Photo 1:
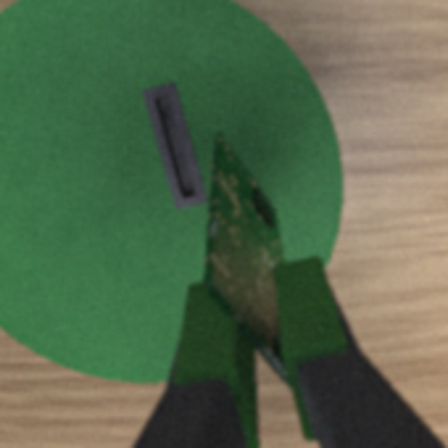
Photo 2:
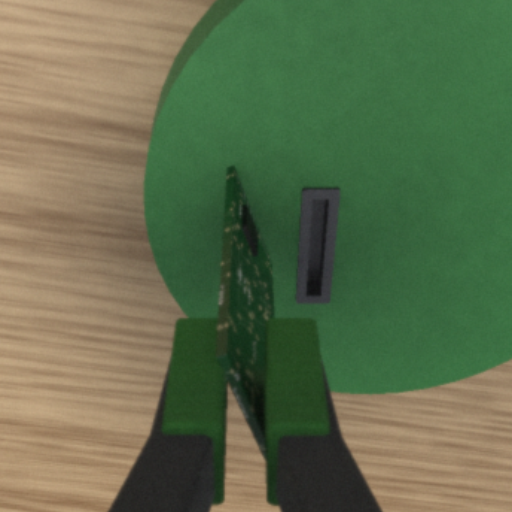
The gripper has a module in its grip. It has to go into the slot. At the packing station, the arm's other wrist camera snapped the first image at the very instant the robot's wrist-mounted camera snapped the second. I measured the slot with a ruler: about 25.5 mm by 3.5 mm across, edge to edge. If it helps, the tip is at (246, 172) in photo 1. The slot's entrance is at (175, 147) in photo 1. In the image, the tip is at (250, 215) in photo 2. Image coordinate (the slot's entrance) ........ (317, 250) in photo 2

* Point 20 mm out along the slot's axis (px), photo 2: (325, 305)
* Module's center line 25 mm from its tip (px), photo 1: (249, 217)

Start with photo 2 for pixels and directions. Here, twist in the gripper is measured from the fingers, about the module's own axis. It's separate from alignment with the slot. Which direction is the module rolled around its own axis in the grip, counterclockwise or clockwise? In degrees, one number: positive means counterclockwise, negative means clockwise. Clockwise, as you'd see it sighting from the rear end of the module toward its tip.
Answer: 20
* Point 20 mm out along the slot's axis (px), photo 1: (162, 168)

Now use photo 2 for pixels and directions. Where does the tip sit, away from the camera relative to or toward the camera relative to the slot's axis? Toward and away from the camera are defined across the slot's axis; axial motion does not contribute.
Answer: Toward

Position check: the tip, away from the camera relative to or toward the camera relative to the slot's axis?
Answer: Toward
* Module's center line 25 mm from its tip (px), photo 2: (250, 274)
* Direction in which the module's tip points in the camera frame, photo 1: [-0.01, -0.45, 0.89]
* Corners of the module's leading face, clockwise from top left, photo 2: (226, 167), (234, 164), (271, 260), (264, 263)
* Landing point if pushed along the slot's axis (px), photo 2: (250, 212)
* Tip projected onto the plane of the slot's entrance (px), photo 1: (246, 171)

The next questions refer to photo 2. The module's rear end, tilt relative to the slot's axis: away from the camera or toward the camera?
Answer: Toward

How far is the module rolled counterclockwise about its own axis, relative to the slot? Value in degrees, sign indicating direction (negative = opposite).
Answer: 20

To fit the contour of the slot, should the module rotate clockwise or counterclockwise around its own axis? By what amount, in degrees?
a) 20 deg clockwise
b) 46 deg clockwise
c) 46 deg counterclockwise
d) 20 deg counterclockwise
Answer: a
